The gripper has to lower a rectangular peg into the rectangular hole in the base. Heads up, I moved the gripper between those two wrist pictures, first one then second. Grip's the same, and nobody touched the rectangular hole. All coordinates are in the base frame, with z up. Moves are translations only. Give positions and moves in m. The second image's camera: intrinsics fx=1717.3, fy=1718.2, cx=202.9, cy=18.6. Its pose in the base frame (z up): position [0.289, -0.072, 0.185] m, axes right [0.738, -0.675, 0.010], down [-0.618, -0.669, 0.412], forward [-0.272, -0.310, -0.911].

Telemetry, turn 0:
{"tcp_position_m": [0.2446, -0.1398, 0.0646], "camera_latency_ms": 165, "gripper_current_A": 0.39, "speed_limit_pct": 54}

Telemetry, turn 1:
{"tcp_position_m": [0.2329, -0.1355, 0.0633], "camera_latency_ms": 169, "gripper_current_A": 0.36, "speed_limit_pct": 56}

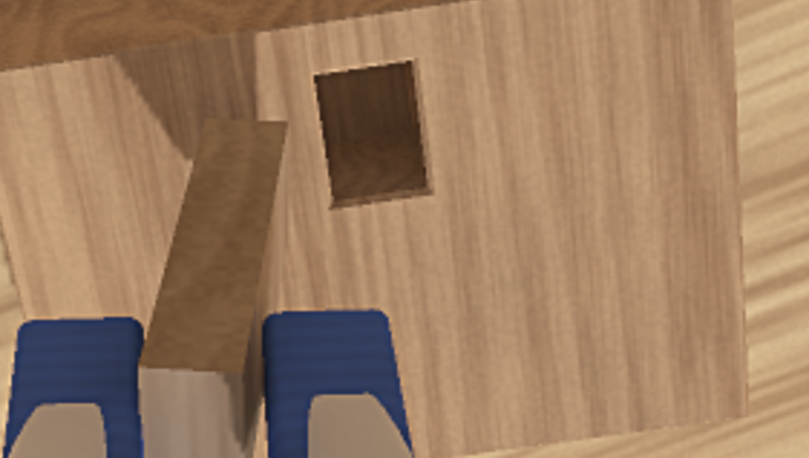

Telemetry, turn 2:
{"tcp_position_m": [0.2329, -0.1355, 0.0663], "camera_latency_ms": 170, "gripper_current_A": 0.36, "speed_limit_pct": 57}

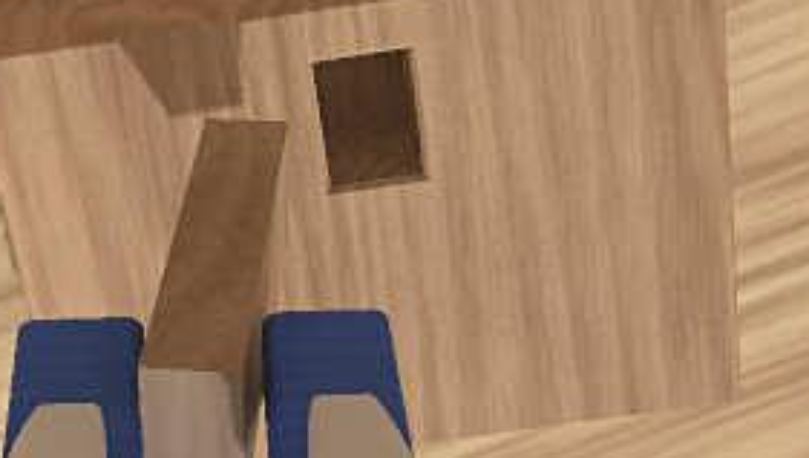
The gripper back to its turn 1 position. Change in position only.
[0.0000, 0.0000, -0.0030]
